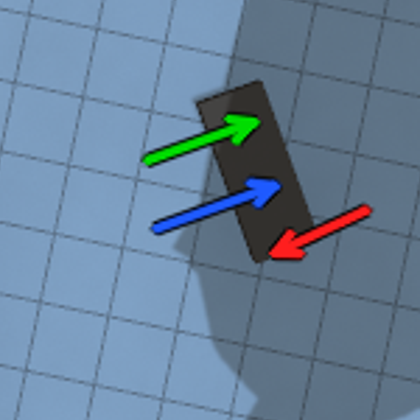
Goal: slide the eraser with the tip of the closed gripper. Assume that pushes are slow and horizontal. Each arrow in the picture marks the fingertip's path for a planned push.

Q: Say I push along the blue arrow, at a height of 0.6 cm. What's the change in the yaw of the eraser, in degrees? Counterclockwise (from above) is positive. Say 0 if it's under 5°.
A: 36
